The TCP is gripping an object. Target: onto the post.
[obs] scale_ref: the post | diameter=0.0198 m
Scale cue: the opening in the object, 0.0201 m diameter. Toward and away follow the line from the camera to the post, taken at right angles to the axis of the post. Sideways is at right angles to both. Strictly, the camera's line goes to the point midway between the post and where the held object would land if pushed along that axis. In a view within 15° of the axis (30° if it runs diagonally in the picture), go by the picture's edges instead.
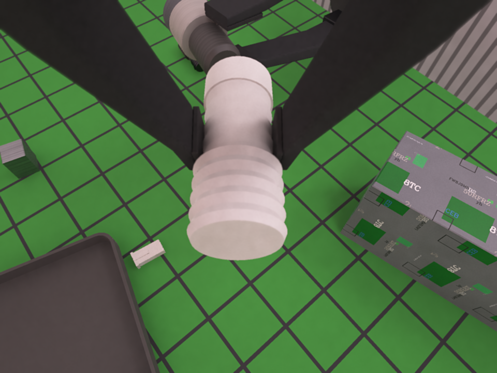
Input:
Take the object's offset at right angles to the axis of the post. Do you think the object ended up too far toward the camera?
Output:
Yes
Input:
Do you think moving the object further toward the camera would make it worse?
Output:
Yes
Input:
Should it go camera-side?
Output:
No.
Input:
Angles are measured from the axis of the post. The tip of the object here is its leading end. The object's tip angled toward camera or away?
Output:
away
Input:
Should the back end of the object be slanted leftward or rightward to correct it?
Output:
It should be slanted rightward.
